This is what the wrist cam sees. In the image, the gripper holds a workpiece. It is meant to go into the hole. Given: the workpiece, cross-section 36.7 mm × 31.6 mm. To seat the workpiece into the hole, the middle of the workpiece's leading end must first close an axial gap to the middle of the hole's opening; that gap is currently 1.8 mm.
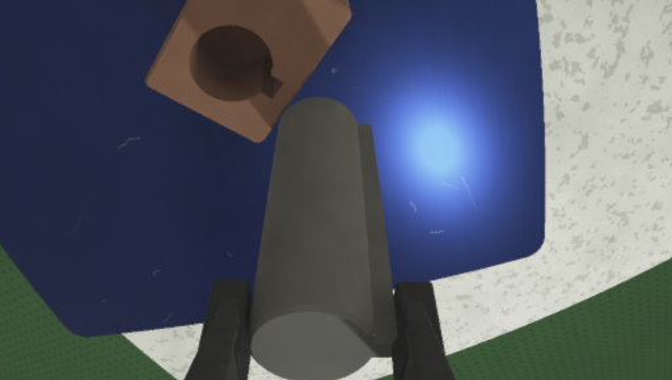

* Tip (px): x=318, y=131
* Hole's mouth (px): x=230, y=64
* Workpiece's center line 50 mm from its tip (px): x=315, y=209
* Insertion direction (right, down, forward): [0.01, -0.55, 0.84]
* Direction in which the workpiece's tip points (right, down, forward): [0.05, -0.52, 0.85]
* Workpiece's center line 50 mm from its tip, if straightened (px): x=322, y=212
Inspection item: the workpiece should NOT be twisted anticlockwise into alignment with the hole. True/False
True
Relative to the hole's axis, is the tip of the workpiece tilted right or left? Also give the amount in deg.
Right, 3°
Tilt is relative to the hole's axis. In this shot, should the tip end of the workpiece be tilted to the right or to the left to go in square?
It should be tilted to the left.
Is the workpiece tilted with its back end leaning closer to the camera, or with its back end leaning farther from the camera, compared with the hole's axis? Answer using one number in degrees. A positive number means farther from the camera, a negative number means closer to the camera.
-1
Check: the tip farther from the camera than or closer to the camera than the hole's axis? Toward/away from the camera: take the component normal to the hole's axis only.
Farther
